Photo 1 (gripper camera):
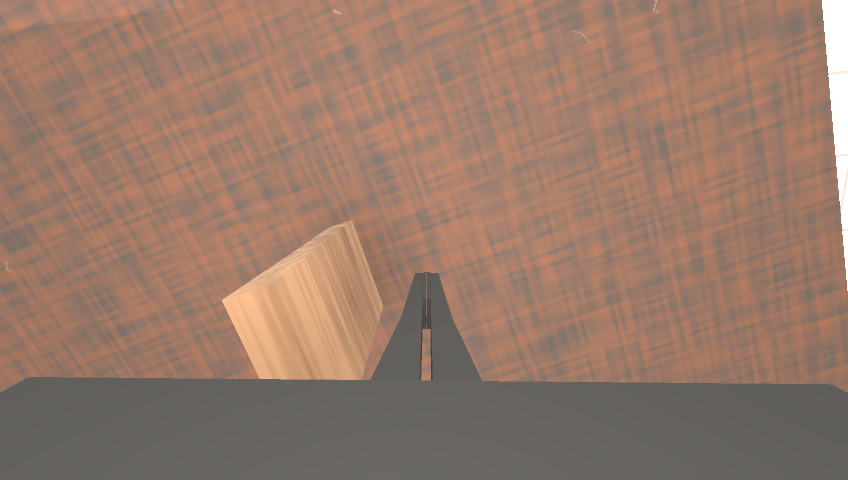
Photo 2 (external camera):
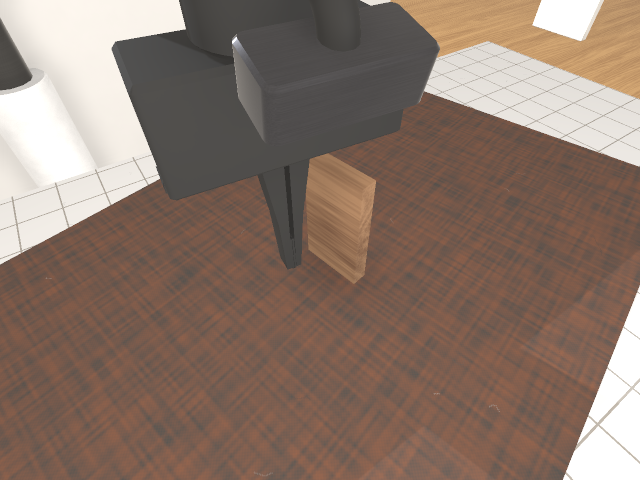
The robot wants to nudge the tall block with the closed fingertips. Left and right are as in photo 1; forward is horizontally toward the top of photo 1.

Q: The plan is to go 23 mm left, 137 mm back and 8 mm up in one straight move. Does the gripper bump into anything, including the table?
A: No
